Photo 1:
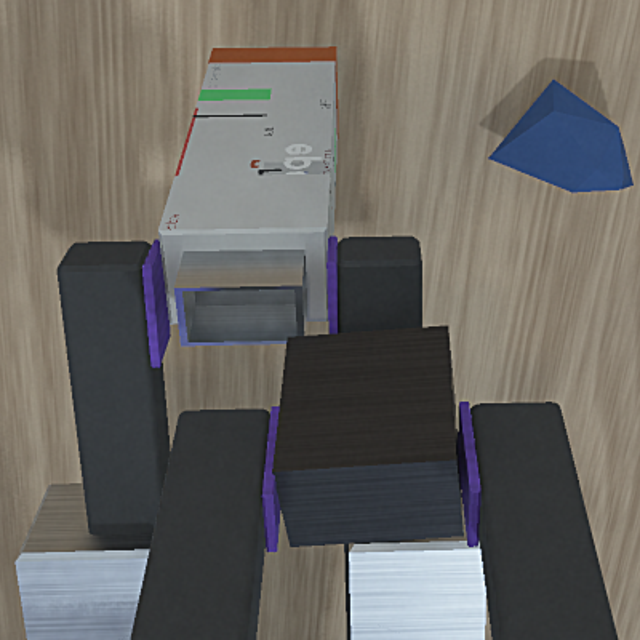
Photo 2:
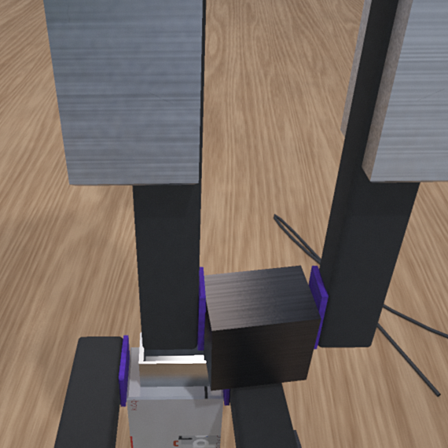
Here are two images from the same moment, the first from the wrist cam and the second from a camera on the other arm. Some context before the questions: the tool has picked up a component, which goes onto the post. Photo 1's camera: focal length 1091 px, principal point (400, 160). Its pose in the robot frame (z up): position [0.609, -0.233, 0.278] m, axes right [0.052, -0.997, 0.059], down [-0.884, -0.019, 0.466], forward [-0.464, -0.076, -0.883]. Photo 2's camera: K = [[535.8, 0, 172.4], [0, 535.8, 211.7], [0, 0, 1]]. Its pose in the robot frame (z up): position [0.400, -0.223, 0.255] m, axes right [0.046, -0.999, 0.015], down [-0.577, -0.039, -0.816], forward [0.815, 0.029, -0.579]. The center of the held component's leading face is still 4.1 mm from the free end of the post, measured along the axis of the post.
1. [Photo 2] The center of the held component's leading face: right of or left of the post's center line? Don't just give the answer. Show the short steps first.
Leading end at (251, 358), post at (174, 347)
Gap along the axis ≈ 4.1 mm
Pushed straight on, it lands at (250, 368)
Its miss has a component of 77.3 px right
Scale that way ≈ 3.54 px/mm
Offset = 77.3 / 3.54 = 21.8 mm
=> right
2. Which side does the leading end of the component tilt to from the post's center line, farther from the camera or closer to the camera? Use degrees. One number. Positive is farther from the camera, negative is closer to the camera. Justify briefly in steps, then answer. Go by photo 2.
If it were straight, the component would be seen about 40° from end-on
It's seen about 33° from end-on
Its back end leans 40 - 33 = 7° closer to the camera, so its leading end points farther from the camera
=> +7
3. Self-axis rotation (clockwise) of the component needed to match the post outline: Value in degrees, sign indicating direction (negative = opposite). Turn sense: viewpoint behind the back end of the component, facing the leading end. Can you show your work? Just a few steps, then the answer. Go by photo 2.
Across its leading end, its midline runs from (206, 363) to (297, 353)
Matched to the post, that would run from (205, 359) to (298, 357)
So it's rolled about 5° counterclockwise
=> +5
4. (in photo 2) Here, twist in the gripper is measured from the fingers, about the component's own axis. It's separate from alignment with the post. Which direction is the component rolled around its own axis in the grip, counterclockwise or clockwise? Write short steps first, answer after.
Across its leading end, its midline runs from (206, 363) to (297, 353)
Square in the fingers, that would run from (205, 359) to (298, 357)
So it's rolled about 6° counterclockwise
=> counterclockwise
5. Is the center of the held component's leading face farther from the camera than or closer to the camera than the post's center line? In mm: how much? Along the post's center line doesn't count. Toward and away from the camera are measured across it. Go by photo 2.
5.4 mm closer
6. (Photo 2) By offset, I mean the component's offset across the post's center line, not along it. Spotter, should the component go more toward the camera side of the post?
No
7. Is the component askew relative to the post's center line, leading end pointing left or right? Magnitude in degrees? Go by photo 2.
1° right
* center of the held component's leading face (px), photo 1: (373, 367)
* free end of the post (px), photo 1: (240, 316)
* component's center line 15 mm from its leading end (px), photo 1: (371, 440)
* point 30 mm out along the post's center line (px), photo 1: (219, 447)
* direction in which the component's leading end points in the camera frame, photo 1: [-0.01, -0.57, 0.82]
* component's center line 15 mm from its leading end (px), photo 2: (255, 325)
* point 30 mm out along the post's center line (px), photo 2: (173, 269)
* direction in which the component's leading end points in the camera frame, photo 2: [0.04, 0.74, 0.67]
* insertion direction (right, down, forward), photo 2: [0.01, 0.81, 0.58]
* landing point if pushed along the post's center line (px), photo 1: (372, 351)
